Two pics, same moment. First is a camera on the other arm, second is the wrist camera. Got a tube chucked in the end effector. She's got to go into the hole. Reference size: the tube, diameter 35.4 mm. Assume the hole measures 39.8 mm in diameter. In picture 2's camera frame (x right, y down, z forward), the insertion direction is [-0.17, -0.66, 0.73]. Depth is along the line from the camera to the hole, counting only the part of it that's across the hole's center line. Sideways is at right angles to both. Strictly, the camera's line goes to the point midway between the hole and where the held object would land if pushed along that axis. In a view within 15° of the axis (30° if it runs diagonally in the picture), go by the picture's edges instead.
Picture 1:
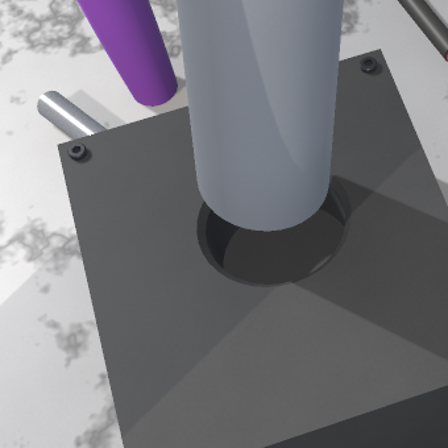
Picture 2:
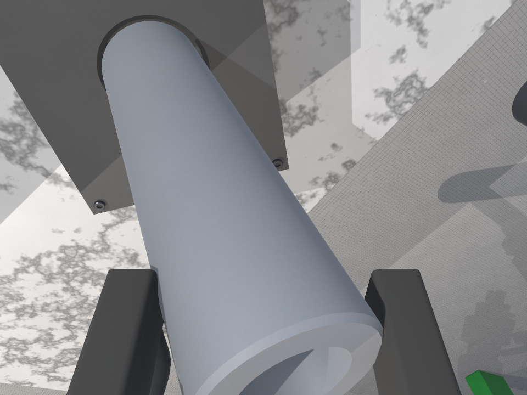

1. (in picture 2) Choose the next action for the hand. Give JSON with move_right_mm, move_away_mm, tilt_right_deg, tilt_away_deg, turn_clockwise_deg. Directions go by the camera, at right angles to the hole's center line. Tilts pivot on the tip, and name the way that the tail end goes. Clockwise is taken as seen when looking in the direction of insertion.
{"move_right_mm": 1.0, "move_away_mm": 5.9, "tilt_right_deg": -12, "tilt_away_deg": 3, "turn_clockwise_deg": 0}
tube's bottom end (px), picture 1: (263, 177)
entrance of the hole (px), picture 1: (273, 219)
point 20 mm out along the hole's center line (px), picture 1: (257, 175)
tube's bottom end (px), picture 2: (152, 69)
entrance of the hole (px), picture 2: (154, 71)
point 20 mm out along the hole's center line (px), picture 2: (153, 95)
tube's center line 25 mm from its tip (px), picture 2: (166, 101)
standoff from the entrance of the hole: 11.4 mm
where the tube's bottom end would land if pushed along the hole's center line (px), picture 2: (153, 57)
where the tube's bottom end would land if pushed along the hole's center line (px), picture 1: (272, 202)

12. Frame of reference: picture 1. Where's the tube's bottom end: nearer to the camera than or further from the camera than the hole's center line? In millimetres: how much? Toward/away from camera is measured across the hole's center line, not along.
further, 5.8 mm
